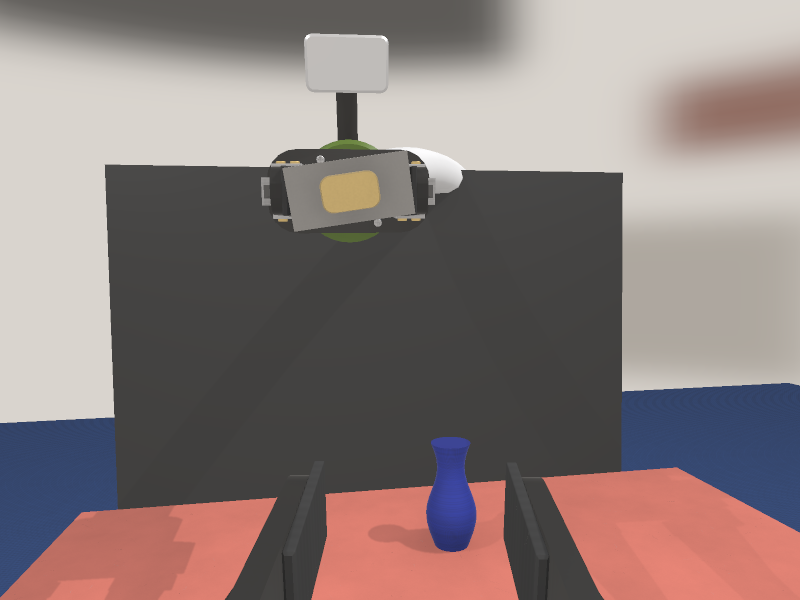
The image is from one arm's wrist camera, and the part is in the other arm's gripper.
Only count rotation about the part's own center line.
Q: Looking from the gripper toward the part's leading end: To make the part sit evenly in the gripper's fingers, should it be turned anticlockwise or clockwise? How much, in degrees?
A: 8° anticlockwise
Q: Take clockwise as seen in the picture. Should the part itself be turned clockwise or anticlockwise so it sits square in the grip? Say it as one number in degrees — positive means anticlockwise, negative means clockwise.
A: -8
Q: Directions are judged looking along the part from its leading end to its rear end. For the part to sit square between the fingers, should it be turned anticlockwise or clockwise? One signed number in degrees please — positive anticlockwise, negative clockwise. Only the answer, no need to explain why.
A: -8
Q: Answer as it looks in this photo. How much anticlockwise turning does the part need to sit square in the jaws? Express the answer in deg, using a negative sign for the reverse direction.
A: -8
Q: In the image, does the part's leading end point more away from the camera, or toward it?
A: toward
